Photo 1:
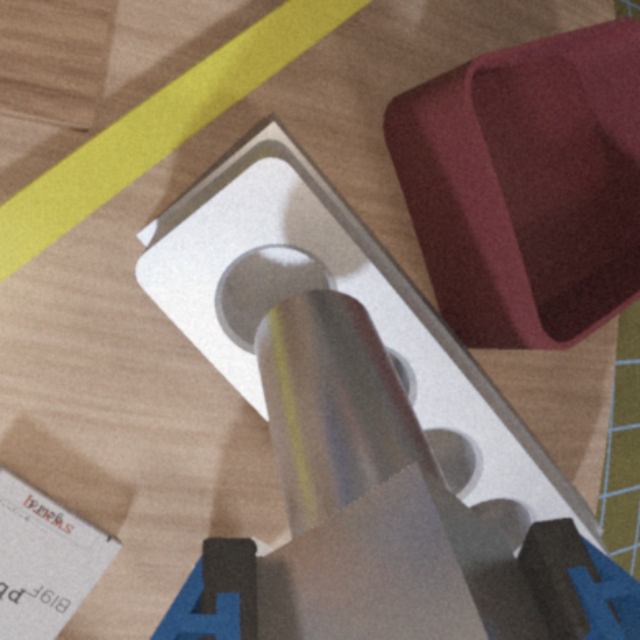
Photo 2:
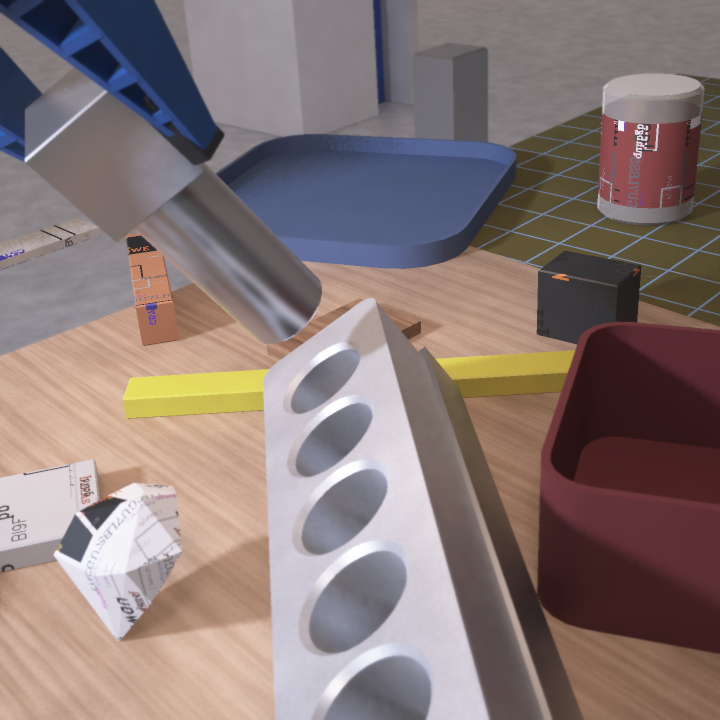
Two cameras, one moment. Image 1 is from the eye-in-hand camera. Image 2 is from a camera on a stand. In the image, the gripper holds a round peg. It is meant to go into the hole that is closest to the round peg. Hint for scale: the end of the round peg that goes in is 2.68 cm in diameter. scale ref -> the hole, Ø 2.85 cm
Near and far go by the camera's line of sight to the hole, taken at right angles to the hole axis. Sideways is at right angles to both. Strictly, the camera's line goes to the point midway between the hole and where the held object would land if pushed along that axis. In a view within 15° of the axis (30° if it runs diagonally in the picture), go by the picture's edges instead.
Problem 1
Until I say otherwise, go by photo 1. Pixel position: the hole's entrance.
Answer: (276, 303)

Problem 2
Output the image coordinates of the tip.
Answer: (313, 337)

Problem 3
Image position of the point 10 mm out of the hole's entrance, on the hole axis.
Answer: (277, 318)

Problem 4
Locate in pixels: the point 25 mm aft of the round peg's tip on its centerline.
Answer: (337, 411)

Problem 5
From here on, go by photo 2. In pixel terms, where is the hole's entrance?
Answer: (321, 377)

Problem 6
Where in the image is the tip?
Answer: (289, 310)

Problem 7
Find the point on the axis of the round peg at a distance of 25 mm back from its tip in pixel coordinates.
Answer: (238, 261)

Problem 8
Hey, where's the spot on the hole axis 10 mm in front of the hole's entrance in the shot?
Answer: (302, 356)

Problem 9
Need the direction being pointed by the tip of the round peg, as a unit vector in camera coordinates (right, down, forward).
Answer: [0.57, 0.55, 0.61]

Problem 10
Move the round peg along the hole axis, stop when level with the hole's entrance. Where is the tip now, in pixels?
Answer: (341, 368)

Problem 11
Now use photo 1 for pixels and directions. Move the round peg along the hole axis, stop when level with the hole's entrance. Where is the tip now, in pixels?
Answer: (307, 294)

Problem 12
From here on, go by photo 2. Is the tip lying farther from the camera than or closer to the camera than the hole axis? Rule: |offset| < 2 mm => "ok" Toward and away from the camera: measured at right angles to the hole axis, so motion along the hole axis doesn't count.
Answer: Closer

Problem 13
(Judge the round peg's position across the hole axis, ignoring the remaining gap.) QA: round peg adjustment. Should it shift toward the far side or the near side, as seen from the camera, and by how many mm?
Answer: Far side, 5.1 mm

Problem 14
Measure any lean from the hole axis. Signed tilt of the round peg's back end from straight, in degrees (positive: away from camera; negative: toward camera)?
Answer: -12°

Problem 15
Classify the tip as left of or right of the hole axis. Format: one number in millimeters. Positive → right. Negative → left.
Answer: 6.5
